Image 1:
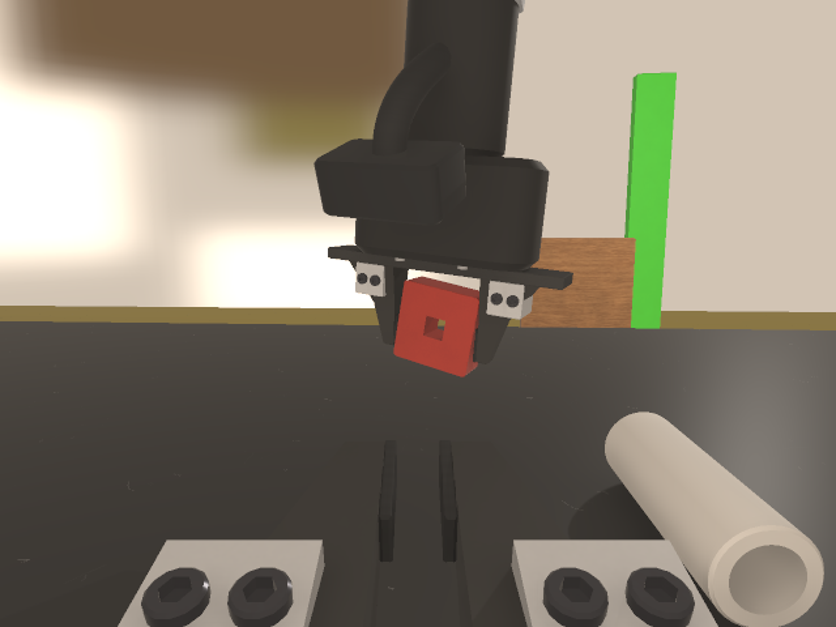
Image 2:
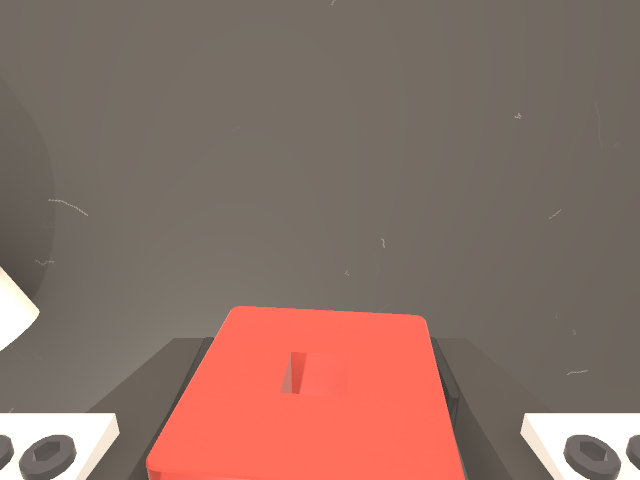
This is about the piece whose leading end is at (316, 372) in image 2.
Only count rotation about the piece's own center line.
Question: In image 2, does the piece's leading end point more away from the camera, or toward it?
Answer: toward
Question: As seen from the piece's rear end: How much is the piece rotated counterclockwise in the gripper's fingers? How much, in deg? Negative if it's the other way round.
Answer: 6
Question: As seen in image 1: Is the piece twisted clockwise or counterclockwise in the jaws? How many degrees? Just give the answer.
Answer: 6° clockwise
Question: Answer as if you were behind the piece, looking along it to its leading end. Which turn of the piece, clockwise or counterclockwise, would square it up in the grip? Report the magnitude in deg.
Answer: 6° clockwise
